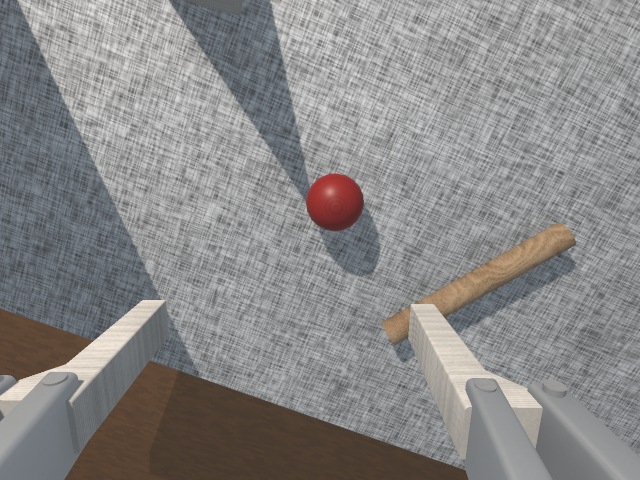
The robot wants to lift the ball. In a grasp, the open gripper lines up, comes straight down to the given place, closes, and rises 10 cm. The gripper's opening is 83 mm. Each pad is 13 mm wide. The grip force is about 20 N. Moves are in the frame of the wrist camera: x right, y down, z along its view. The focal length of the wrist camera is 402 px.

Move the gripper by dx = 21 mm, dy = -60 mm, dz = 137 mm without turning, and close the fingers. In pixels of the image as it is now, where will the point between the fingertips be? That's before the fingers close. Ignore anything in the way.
(335, 191)

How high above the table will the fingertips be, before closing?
13 mm

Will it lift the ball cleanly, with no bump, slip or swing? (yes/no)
yes

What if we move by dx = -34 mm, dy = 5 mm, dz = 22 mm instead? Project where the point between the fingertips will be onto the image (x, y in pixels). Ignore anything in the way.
(206, 321)

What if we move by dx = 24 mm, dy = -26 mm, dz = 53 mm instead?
(347, 242)

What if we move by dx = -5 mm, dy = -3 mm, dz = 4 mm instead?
(274, 310)

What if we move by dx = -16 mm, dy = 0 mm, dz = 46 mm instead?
(261, 300)
